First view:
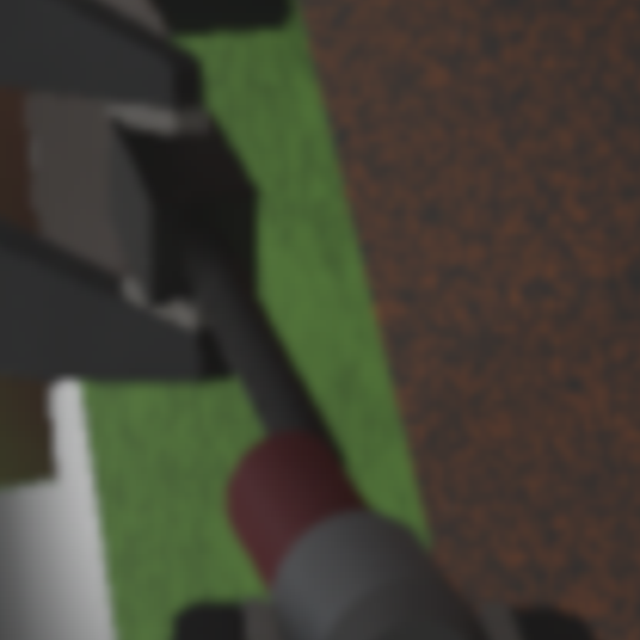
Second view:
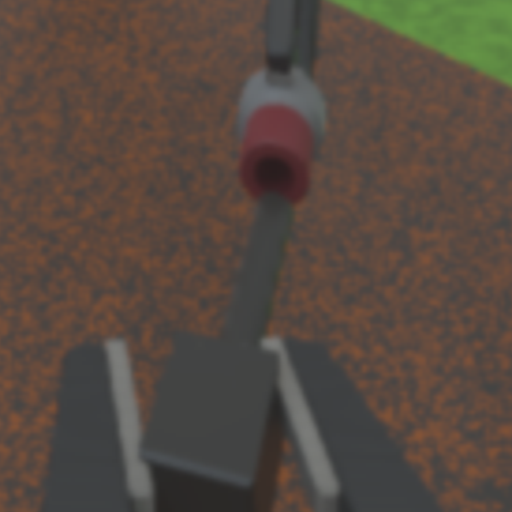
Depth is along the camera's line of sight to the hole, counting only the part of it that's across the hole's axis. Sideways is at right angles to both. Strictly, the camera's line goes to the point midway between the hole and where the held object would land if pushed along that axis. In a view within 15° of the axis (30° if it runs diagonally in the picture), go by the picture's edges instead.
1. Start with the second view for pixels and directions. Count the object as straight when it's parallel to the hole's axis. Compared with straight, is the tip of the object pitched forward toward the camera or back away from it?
The tip is pitched forward toward the camera.

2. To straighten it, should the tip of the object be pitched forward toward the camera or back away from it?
The tip should be pitched back away from the camera.

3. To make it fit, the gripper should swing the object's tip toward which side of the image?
Left

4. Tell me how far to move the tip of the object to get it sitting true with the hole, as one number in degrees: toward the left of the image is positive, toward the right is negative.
4°

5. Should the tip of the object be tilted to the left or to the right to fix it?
The tip should be tilted to the left.

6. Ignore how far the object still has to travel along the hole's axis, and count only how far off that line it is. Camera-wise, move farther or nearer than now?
Nearer
